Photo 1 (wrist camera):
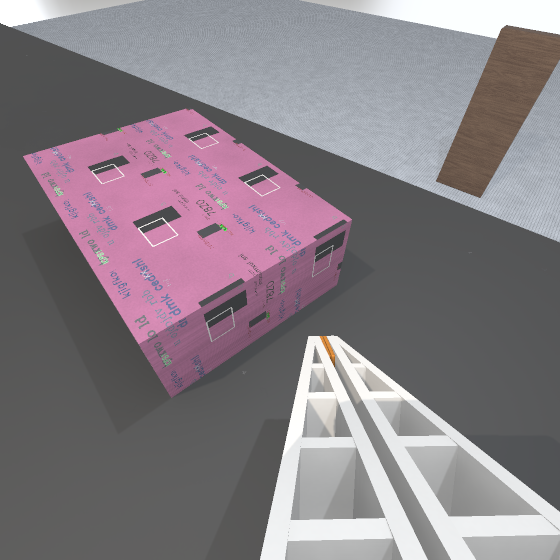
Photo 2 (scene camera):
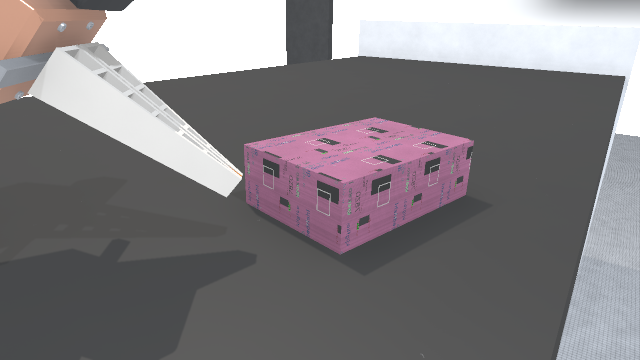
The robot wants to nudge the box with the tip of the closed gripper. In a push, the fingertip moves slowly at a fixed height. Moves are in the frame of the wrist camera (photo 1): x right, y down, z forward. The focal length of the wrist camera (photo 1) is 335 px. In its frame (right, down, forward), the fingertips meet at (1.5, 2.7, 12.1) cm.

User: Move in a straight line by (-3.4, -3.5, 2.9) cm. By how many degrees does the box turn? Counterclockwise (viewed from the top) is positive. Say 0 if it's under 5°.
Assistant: 0

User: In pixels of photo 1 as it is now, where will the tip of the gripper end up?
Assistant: (238, 263)

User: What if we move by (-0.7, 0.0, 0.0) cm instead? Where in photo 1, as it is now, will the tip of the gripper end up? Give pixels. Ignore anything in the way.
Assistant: (302, 356)

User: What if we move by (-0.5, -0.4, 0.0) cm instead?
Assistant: (307, 345)

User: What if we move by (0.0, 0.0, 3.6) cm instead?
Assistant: (312, 338)
